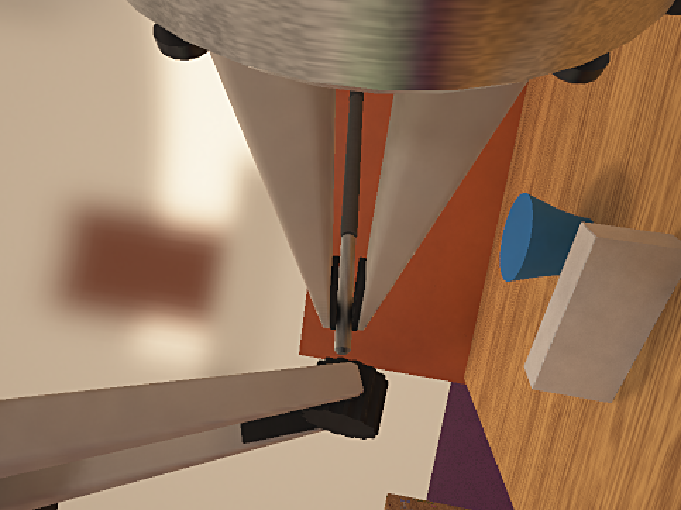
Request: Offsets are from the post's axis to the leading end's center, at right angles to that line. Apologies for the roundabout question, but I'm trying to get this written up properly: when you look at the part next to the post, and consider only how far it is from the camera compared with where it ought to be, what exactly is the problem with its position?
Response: It's too far from the camera
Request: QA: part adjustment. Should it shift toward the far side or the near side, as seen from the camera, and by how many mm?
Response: Near side, 2.4 mm
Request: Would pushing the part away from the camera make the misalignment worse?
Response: Yes
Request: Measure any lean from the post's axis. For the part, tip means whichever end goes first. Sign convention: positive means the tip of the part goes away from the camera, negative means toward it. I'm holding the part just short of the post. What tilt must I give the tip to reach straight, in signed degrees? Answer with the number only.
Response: -4
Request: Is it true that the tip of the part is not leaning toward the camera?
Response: Yes
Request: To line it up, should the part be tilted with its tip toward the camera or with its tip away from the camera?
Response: Tilt it 4° with its tip toward the camera.
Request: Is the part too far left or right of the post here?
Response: right
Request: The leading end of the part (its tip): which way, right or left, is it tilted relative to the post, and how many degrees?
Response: Right, 12°
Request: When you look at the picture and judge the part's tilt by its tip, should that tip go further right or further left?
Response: The tip should go further left.
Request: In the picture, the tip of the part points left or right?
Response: right
